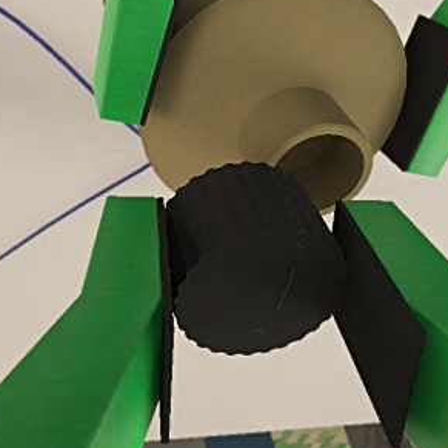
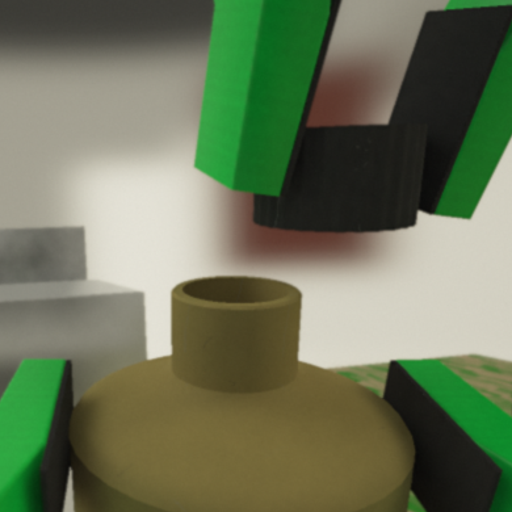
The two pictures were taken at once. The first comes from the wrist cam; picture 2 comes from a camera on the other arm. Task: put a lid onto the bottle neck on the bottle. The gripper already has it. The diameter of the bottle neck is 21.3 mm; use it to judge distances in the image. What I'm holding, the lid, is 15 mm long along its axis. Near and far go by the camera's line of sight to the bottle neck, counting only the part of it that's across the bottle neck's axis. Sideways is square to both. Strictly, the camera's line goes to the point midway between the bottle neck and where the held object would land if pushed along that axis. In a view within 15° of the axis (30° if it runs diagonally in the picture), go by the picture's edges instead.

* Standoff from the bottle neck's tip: 9.9 mm
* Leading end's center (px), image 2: (330, 221)

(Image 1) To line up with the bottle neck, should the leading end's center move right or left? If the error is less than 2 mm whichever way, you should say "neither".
Right

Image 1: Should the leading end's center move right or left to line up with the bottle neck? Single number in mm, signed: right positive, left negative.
+16.6
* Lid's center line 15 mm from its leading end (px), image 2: (337, 129)
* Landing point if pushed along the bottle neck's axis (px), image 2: (326, 278)
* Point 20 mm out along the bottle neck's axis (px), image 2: (238, 164)
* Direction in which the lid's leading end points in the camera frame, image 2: [0.03, 0.96, 0.27]
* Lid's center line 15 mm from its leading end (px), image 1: (262, 295)
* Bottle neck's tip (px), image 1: (317, 175)
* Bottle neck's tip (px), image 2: (235, 289)
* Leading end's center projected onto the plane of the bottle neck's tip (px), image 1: (217, 189)
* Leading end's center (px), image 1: (233, 226)

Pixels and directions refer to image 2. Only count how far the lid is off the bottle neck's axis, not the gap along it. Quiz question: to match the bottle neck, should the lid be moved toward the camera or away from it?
Toward it
